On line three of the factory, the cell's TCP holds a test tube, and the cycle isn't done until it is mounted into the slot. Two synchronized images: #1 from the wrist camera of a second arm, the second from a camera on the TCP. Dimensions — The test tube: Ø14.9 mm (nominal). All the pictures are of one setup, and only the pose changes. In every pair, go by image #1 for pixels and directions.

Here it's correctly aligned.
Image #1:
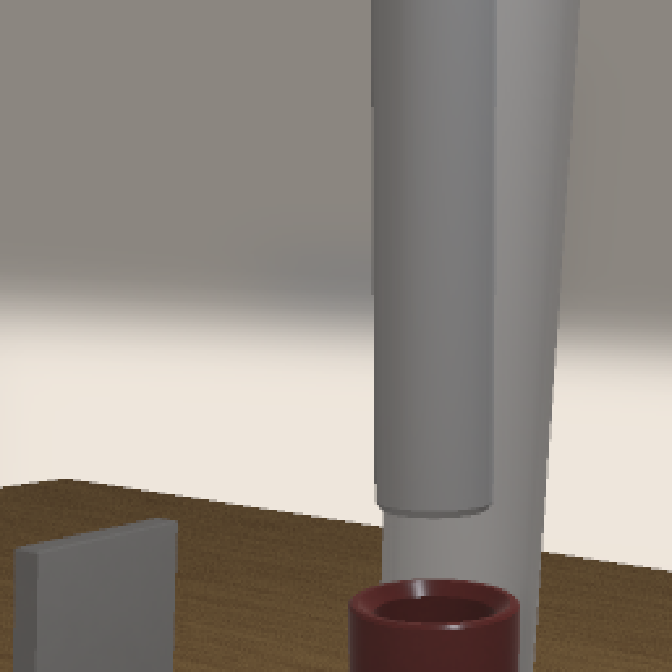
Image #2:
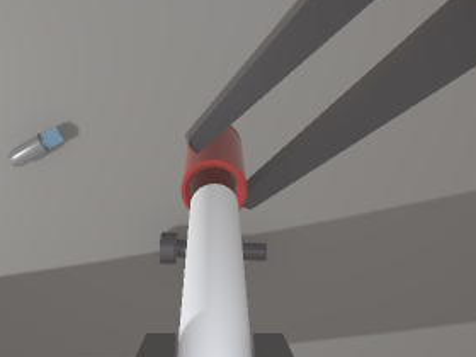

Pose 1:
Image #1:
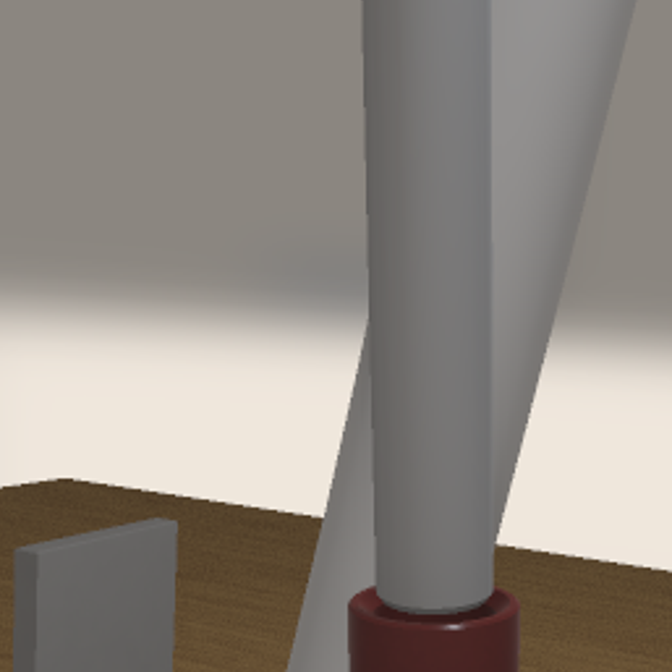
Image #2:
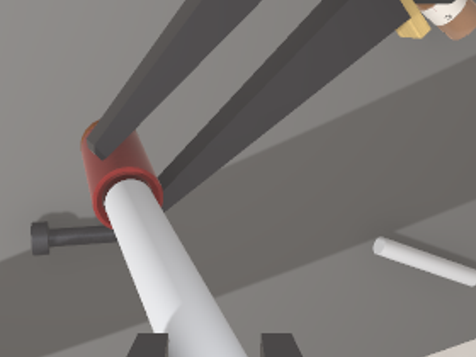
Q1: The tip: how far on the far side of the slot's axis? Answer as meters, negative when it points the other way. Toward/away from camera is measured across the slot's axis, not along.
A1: -0.0001
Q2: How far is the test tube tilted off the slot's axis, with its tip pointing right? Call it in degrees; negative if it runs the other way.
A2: +0.8
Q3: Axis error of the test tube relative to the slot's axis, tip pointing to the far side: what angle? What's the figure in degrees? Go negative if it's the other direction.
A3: +3.3
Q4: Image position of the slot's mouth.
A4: (434, 600)
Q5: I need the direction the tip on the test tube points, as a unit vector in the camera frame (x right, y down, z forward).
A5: [0.01, 0.98, 0.18]
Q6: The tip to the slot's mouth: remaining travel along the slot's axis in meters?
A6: 0.0005 m

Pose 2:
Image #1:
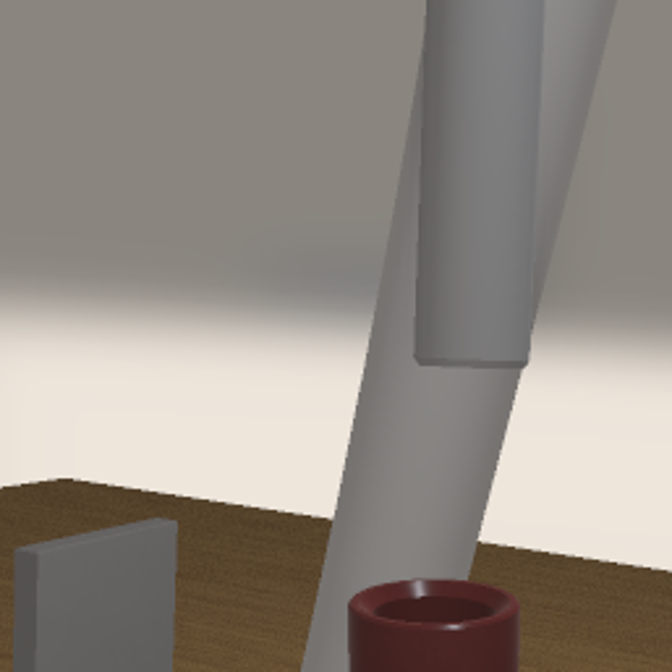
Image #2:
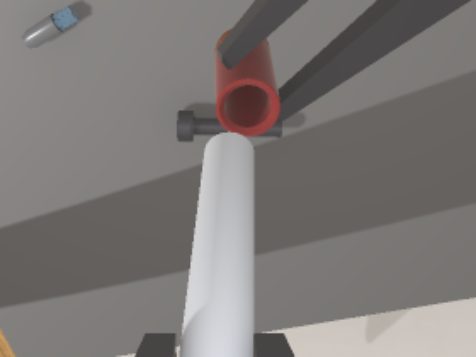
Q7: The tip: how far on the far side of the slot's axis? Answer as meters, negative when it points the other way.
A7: +0.0051
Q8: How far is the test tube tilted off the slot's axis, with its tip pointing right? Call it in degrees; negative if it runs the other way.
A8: -2.0
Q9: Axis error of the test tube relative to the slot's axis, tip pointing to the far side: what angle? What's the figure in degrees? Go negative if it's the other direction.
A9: -2.4
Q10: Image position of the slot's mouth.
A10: (434, 600)
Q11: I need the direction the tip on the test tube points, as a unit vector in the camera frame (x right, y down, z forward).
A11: [-0.04, 1.00, 0.08]
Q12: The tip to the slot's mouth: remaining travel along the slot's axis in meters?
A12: 0.0293 m

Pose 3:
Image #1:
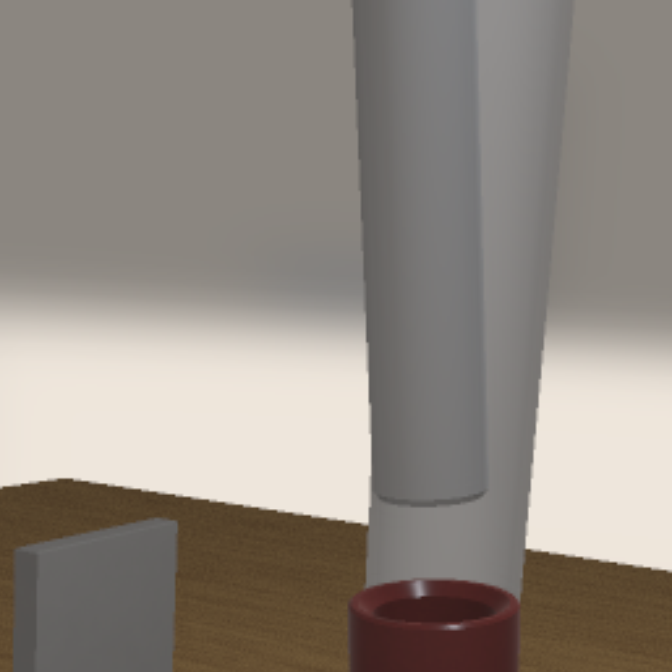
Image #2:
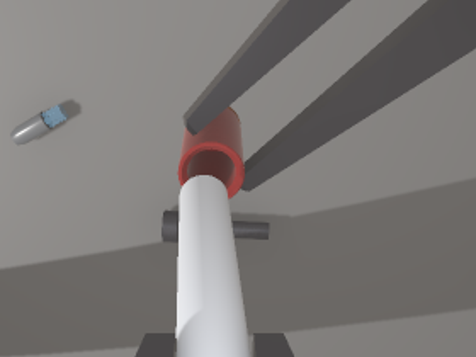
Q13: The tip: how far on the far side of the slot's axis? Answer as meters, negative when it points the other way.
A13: +0.0032
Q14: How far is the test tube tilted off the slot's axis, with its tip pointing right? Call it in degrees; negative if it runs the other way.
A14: +1.9
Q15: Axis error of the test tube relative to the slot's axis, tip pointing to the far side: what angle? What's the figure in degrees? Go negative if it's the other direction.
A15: +2.1
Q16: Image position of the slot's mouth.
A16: (434, 600)
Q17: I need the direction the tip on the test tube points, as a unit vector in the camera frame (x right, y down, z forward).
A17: [0.03, 0.99, 0.16]
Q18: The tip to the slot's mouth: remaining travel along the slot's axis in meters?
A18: 0.0130 m
